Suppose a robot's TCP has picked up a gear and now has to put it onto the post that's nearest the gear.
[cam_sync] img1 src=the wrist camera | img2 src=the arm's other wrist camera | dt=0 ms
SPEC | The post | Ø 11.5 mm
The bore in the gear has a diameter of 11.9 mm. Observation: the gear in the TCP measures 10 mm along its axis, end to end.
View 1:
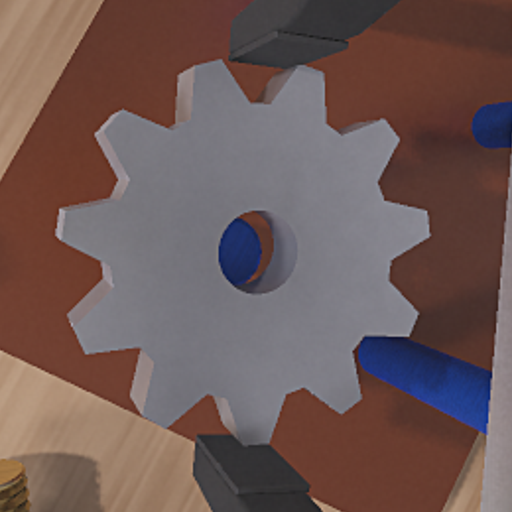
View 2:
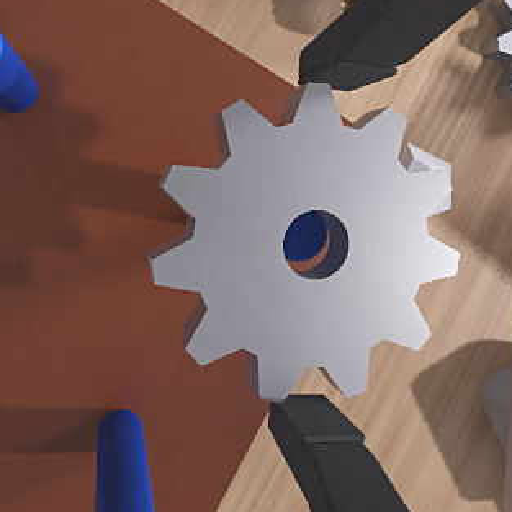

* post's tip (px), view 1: [228, 252]
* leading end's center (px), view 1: [237, 246]
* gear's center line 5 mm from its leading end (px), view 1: [247, 249]
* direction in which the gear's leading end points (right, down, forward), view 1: [-0.28, -0.03, 0.96]
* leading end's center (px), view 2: [299, 239]
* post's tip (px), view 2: [300, 232]
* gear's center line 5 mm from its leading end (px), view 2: [307, 242]
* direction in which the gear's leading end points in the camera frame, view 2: [-0.28, -0.03, 0.96]
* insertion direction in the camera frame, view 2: [-0.28, -0.03, 0.96]
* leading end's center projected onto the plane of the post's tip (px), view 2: [296, 238]
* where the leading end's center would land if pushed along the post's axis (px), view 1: [233, 244]
